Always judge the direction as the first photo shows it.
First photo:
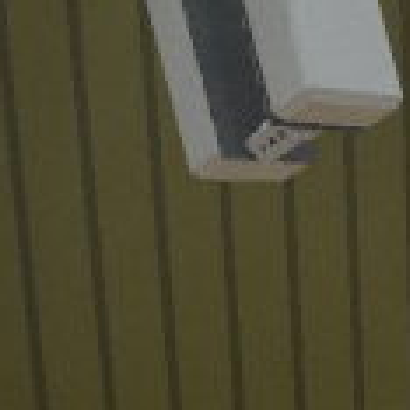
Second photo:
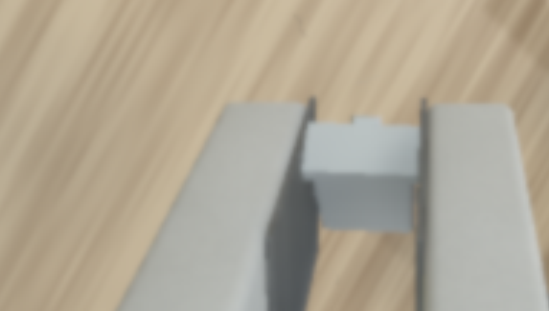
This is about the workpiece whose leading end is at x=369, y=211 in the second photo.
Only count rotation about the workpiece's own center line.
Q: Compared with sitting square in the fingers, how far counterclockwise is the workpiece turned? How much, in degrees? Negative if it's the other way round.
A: 2.1
